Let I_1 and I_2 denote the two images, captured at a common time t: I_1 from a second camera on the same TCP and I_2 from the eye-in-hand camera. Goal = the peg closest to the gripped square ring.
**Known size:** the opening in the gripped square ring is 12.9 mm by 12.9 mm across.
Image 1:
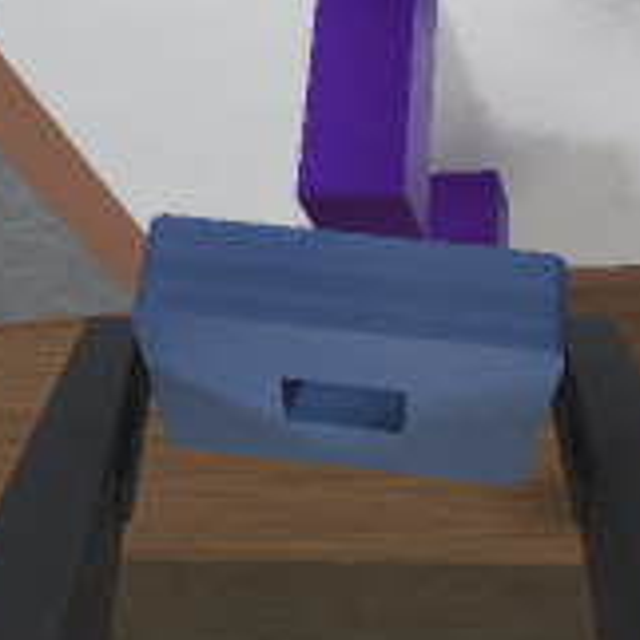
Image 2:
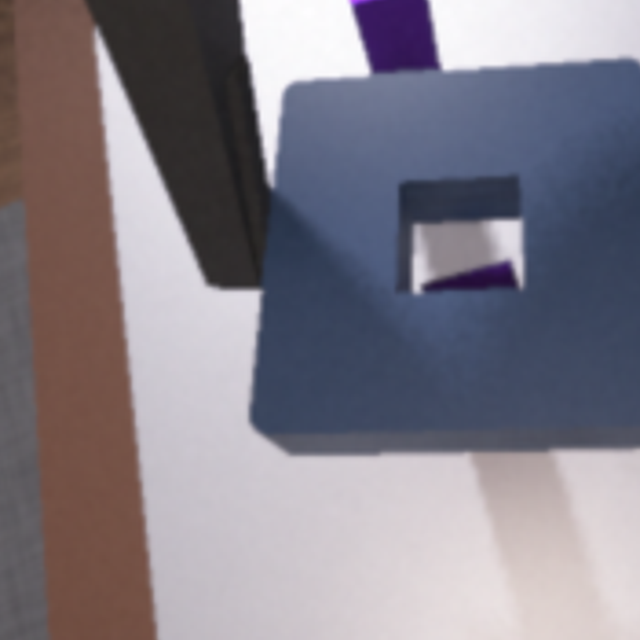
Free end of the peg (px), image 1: (362, 219)
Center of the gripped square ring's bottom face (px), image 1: (353, 314)
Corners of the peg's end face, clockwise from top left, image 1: (295, 197), (404, 192), (426, 241), (323, 244)
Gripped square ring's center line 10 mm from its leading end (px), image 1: (344, 403)
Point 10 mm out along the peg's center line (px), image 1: (356, 302)
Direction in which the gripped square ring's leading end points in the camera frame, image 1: [0.12, -0.82, 0.56]
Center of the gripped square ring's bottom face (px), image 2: (469, 272)
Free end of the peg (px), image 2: (477, 314)
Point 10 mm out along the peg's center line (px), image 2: (472, 284)
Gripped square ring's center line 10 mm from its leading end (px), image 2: (459, 234)
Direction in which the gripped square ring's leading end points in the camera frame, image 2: [0.11, 0.40, 0.91]
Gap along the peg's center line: 12 mm
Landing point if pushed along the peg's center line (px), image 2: (476, 309)
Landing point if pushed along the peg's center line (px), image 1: (360, 217)
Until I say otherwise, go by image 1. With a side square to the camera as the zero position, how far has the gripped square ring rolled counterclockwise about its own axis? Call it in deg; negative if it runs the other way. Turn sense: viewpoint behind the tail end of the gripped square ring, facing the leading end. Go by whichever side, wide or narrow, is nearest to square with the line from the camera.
+2
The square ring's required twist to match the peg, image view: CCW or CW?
CCW
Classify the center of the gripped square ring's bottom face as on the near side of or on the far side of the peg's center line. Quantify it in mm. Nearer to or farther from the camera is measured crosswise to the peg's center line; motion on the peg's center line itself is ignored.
Near side, 1 mm
